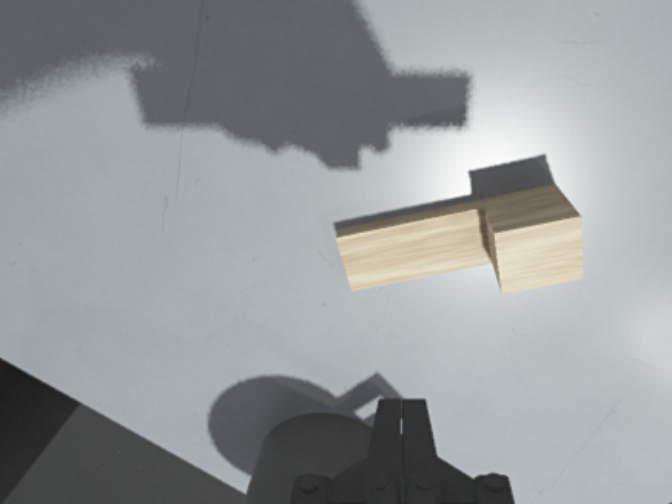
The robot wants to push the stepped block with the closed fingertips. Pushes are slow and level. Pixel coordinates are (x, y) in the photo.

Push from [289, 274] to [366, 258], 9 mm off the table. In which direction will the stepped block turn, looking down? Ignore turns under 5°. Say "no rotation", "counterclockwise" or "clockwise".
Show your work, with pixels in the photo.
In the photo, it goes mostly right.
The center of mass is at [487, 240]. Projected to the push's height, it's at [485, 235].
The push's line passes through the center of mass.
Pushing right, through the center of mass, slides it with almost no turn.
Answer: no rotation
